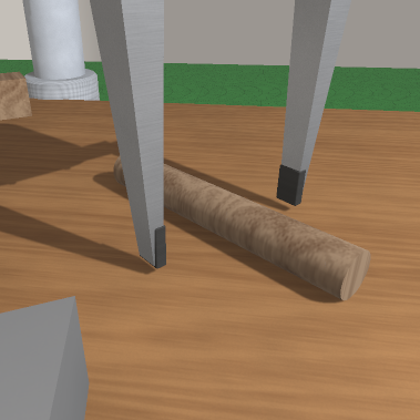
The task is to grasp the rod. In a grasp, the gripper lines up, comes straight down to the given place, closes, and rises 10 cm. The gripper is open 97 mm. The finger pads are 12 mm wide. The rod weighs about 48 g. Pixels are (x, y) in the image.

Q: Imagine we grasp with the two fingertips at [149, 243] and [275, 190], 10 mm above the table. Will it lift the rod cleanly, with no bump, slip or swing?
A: Yes
